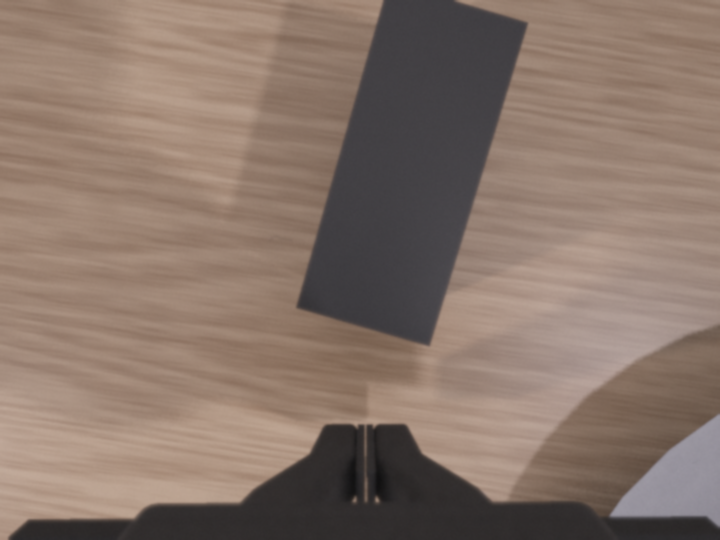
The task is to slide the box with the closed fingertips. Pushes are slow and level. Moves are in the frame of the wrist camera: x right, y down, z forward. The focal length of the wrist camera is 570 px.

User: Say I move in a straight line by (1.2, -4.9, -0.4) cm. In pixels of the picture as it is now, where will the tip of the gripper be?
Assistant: (417, 242)

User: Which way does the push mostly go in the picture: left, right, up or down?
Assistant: up

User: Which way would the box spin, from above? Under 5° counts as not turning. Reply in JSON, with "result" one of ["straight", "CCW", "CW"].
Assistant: {"result": "CCW"}
